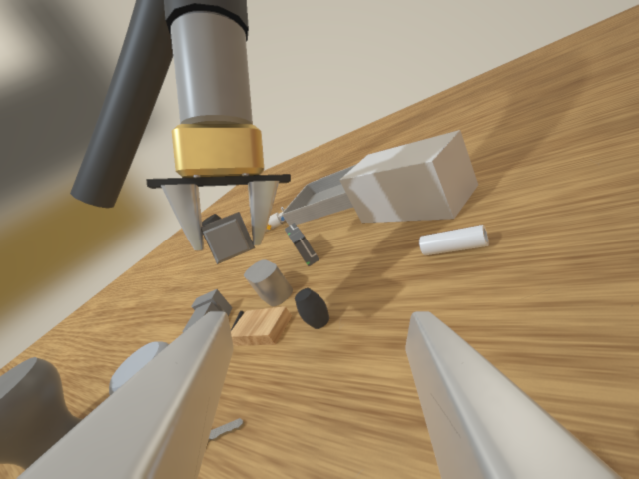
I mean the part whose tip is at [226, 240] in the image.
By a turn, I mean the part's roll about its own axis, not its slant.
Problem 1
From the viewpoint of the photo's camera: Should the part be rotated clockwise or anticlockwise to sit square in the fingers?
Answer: clockwise
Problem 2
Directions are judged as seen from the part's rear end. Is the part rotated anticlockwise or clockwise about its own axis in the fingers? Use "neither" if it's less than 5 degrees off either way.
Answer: clockwise
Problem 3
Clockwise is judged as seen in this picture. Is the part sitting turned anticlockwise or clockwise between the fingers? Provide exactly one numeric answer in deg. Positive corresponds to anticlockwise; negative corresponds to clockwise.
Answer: 18
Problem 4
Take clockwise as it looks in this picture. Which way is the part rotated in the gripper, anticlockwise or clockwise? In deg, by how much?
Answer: 18 degrees anticlockwise
